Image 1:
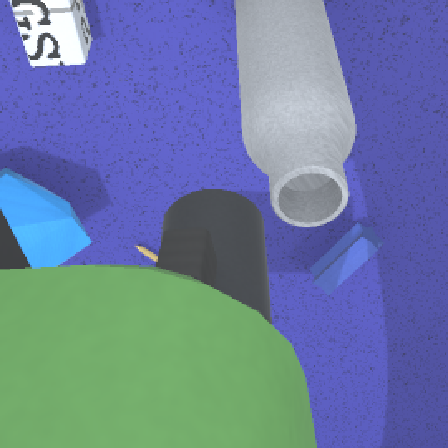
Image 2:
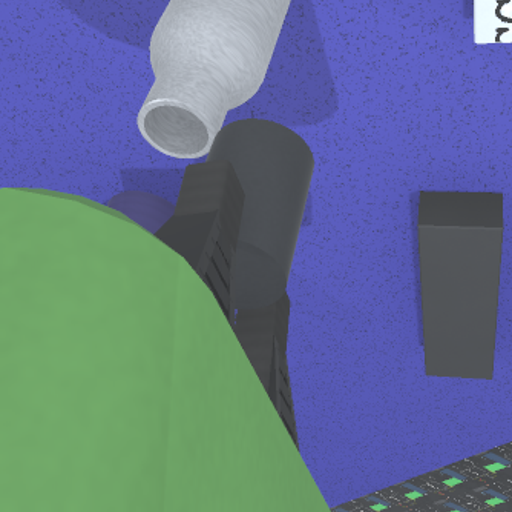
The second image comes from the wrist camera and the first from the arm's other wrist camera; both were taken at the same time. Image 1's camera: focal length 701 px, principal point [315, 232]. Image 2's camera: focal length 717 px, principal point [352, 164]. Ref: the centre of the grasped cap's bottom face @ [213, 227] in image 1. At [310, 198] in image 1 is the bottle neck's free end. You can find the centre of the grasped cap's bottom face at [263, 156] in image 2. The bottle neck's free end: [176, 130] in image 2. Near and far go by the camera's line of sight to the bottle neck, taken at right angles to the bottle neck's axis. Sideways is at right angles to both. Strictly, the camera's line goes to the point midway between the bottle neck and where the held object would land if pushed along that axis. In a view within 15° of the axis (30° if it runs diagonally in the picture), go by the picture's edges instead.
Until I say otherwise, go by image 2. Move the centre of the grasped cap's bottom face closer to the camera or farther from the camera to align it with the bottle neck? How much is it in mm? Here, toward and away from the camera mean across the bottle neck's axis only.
9 mm farther
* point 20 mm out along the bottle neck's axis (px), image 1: [321, 269]
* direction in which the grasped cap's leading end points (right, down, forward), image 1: [-0.11, -0.67, 0.74]
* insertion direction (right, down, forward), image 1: [-0.11, -0.67, 0.74]
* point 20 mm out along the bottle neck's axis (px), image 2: [142, 206]
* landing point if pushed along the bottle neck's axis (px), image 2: [271, 132]
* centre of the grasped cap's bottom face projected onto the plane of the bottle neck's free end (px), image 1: [213, 204]

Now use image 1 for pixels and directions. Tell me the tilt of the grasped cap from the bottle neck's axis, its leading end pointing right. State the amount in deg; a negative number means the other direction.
0

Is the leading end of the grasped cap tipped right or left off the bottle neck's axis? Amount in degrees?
0 degrees
